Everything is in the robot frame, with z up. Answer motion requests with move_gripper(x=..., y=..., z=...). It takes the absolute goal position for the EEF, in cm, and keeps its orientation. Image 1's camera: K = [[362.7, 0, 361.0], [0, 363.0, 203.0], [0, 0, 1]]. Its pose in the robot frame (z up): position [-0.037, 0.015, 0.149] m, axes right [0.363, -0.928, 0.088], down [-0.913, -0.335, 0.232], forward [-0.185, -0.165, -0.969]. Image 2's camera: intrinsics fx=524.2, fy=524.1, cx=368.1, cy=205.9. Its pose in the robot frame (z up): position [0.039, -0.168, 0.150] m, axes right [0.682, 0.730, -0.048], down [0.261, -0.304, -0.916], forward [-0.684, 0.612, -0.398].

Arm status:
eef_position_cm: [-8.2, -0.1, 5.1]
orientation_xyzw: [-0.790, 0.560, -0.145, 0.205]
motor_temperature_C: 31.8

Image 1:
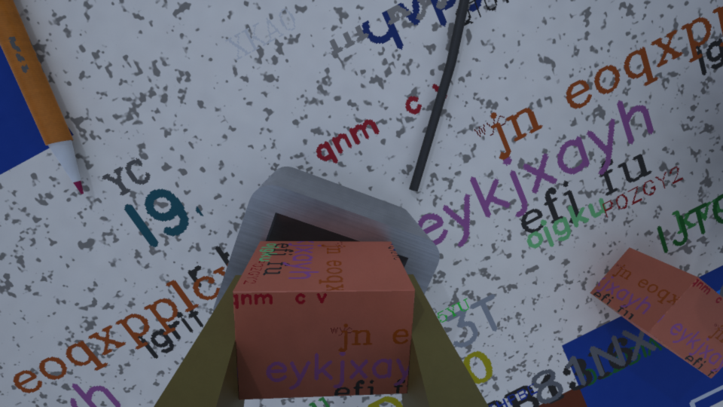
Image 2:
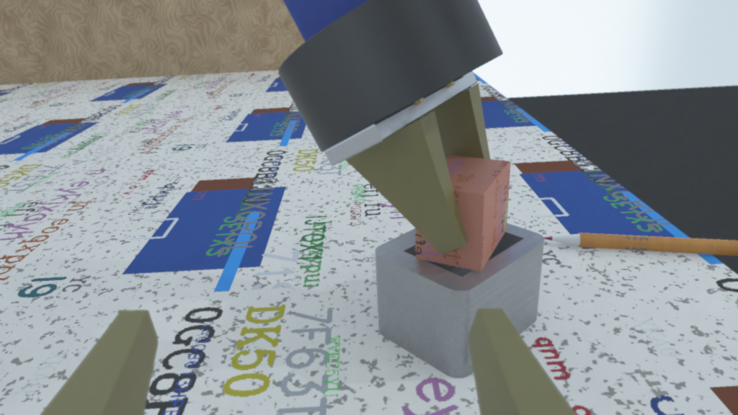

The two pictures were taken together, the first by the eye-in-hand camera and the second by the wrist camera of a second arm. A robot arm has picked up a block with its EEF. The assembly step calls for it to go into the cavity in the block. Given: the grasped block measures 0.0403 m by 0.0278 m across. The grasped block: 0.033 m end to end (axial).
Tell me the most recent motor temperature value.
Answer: 31.8 C
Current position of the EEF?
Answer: [-8.2, -0.1, 5.1]
